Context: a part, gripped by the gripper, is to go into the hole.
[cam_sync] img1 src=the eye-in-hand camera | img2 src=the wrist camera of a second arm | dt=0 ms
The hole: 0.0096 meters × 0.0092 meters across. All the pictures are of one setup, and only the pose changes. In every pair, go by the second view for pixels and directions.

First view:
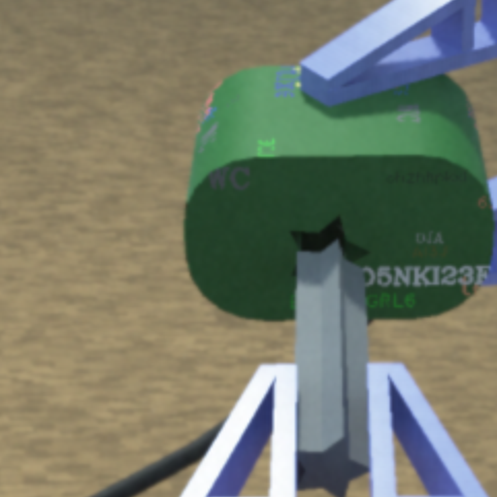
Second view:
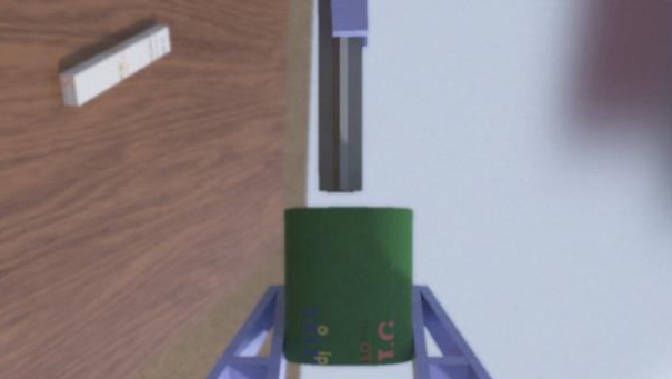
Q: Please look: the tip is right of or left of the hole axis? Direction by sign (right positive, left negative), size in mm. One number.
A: 0
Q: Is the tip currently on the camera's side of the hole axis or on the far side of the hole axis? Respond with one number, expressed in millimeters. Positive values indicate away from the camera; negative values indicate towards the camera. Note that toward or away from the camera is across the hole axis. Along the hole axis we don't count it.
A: 0
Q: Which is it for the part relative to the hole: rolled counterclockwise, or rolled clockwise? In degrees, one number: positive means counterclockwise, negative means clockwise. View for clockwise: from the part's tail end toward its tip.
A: 0
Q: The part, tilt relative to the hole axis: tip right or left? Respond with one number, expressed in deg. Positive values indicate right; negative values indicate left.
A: 0
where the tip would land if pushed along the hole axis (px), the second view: [340, 212]

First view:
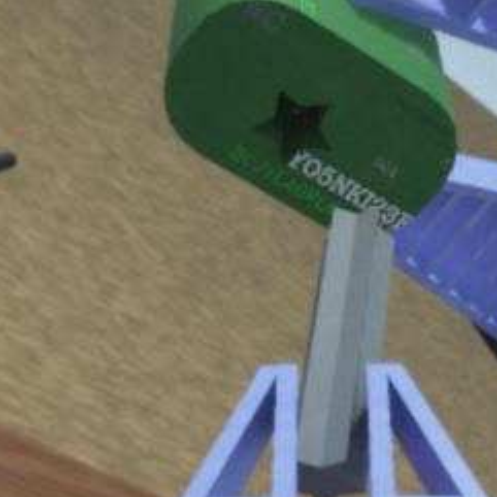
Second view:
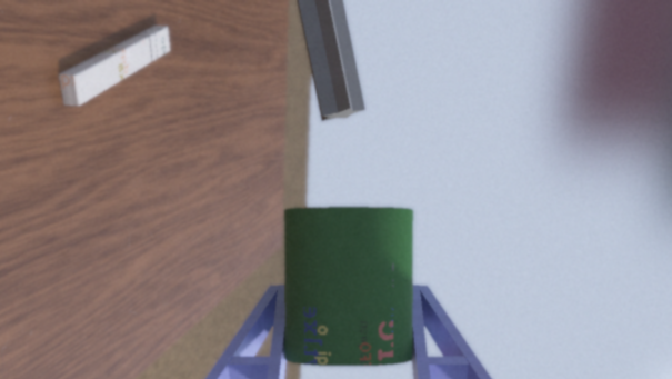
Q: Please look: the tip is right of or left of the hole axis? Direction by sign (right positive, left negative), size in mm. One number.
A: 0
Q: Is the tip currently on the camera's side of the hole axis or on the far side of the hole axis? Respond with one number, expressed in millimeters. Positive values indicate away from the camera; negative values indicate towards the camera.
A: -8
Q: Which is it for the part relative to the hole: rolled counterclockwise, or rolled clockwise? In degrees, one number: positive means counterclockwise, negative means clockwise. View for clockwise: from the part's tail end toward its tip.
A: +22
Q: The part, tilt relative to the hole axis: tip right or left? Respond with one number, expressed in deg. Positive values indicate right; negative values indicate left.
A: +12
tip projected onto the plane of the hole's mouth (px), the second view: [341, 210]

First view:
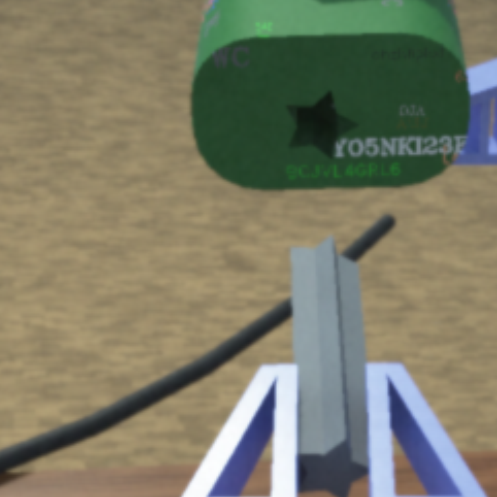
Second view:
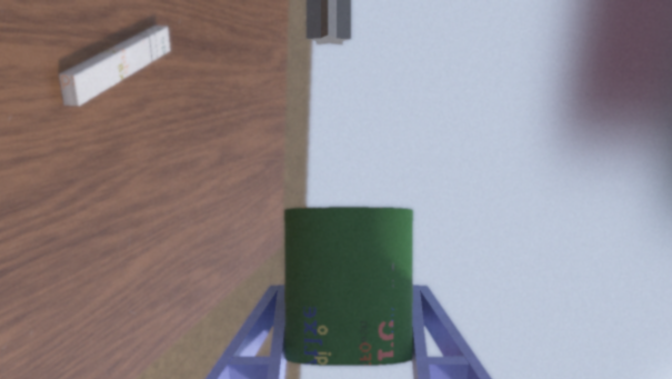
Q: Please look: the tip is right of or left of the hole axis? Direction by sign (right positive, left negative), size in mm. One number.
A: -2
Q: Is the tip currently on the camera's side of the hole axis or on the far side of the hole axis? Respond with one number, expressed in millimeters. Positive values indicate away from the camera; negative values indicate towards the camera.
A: 0
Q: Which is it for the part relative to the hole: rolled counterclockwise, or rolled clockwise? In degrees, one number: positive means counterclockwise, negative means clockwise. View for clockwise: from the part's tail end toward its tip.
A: -1
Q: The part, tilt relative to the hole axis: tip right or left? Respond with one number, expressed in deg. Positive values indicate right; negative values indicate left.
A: -1
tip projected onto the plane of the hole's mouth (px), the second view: [329, 212]

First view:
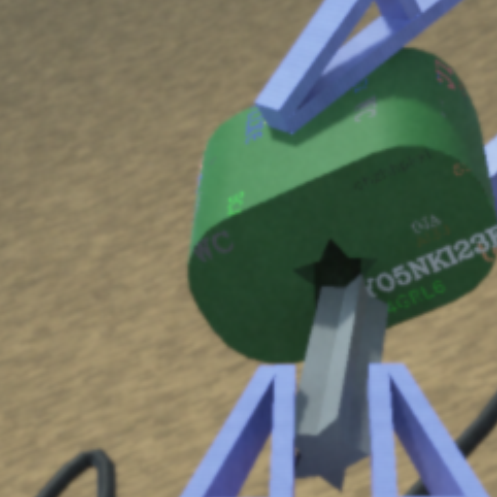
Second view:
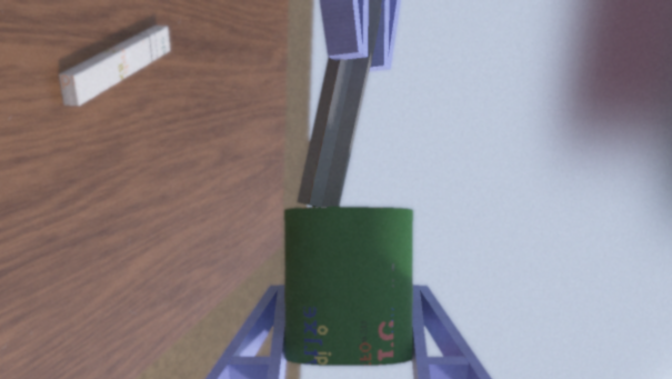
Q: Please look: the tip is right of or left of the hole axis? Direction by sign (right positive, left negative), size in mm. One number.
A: -4
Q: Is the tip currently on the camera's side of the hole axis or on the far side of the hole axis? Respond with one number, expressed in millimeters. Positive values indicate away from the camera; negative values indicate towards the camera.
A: 0
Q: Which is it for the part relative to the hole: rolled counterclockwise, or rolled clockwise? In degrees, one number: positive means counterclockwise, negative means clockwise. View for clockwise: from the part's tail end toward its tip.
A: -23
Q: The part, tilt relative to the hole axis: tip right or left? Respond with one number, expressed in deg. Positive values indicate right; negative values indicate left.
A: -13
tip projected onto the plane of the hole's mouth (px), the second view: [318, 212]

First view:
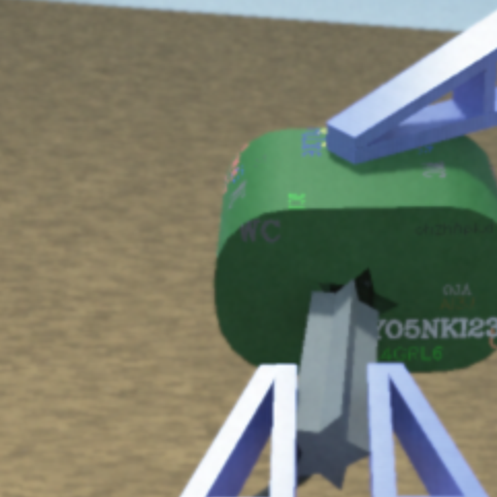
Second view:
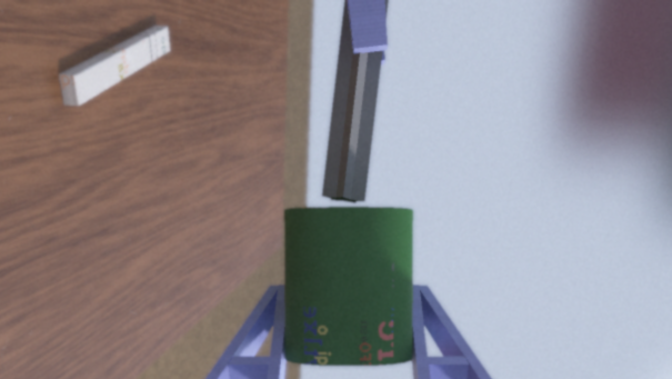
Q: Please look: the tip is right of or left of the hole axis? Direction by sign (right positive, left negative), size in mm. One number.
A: +1
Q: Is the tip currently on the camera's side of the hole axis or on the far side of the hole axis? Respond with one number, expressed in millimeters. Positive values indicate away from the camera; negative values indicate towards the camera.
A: +1
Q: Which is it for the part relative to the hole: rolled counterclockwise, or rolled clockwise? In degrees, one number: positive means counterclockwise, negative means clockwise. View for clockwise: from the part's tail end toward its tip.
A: 0
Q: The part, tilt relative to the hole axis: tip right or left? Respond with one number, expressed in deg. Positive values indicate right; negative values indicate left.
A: -7
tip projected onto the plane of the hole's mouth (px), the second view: [343, 213]

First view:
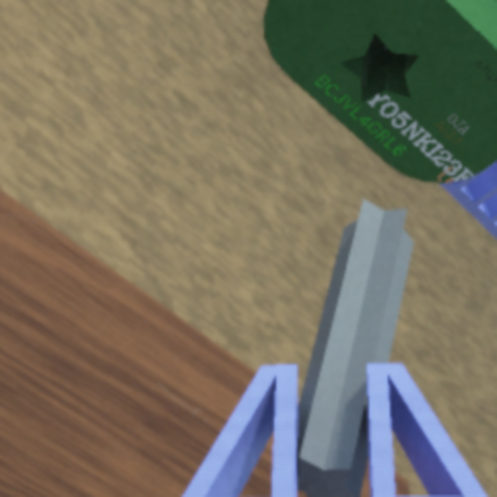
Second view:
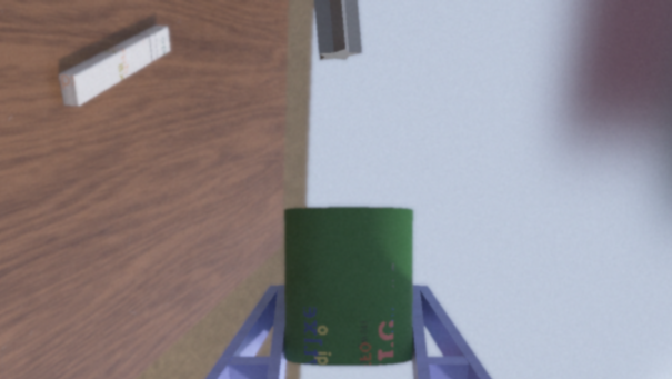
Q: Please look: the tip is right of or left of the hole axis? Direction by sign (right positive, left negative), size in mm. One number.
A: 0
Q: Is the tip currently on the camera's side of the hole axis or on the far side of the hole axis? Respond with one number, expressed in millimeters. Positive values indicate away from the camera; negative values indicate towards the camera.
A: -4
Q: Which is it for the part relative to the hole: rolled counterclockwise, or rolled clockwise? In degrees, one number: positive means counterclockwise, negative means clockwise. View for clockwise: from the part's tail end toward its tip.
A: +18
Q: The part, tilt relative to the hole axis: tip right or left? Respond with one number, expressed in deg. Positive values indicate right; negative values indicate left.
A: +5
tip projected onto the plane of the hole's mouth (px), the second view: [338, 211]
